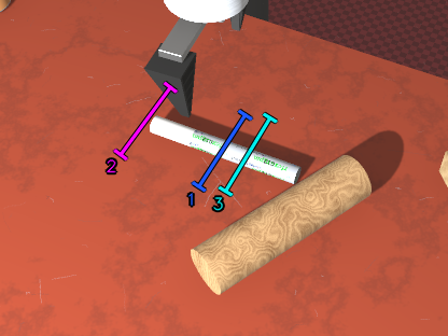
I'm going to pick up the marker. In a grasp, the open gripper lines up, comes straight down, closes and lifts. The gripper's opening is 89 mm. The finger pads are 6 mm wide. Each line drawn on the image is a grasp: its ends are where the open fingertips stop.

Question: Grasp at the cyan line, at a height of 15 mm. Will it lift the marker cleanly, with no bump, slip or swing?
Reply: No.
